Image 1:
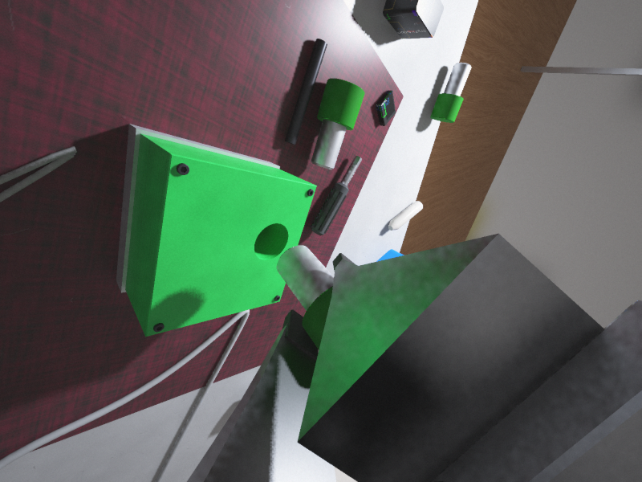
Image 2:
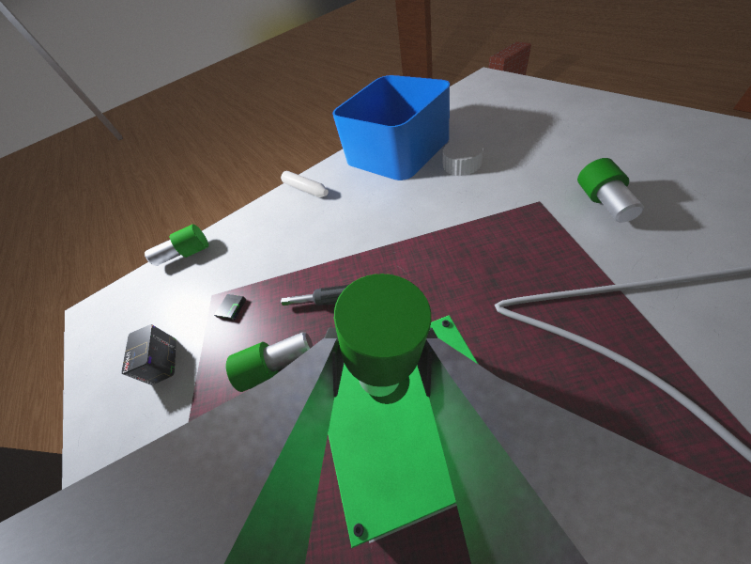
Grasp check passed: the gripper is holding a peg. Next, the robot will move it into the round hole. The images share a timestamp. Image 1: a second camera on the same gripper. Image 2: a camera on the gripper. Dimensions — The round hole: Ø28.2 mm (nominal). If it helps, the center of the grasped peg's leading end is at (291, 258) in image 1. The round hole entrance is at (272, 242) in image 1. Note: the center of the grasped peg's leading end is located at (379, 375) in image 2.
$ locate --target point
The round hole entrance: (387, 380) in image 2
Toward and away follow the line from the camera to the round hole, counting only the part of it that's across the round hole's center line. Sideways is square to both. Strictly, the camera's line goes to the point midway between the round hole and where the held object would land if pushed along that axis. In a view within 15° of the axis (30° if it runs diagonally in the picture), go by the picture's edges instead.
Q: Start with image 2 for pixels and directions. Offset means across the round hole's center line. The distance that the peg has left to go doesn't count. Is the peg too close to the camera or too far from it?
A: Too close
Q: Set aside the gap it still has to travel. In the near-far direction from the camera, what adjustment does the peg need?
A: Move it farther from the camera.
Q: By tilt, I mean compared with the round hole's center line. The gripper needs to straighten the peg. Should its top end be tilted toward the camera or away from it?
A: away
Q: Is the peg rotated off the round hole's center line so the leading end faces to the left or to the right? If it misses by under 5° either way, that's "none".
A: left
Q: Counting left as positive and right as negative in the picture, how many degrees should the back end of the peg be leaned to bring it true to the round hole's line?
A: 10°
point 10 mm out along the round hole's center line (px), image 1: (280, 248)
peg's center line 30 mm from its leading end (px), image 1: (319, 293)
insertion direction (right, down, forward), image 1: [-0.69, -0.43, 0.58]
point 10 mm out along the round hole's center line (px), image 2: (384, 375)
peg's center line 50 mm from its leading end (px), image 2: (381, 336)
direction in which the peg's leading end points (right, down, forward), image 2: [0.00, 0.58, 0.81]
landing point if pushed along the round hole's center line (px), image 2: (387, 390)
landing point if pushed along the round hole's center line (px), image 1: (266, 239)
